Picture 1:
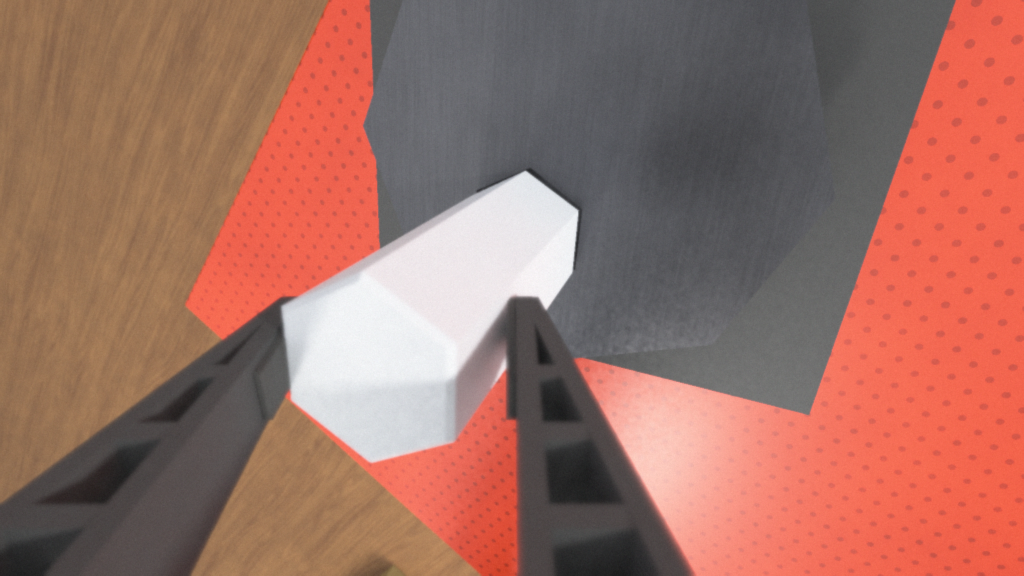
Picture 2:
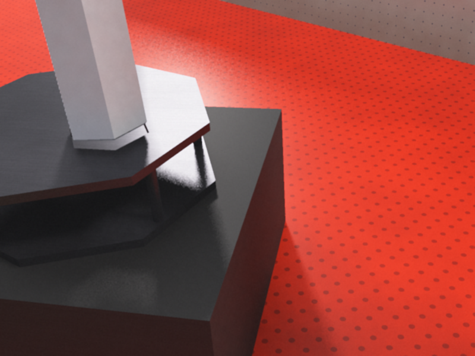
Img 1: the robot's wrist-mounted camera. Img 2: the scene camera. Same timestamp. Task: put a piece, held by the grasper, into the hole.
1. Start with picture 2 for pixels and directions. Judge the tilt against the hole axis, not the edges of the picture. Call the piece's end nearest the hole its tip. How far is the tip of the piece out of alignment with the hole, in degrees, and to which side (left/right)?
2 degrees, right

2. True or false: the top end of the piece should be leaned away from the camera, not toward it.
False

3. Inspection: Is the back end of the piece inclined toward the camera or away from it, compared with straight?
The back end is inclined 3° away from the camera.
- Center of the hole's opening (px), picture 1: [525, 229]
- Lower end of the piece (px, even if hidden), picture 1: [522, 232]
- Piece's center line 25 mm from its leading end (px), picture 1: [494, 258]
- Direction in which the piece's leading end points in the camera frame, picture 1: [0.32, -0.35, 0.88]
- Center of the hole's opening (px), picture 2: [108, 130]
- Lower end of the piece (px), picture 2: [107, 125]
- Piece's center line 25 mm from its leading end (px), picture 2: [95, 73]
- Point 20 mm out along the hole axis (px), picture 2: [100, 90]
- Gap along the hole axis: 2.8 mm
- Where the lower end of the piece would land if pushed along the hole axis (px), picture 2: [108, 130]
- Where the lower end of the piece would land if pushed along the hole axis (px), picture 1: [525, 230]

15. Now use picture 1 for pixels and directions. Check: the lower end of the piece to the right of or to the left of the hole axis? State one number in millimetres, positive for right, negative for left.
0.1
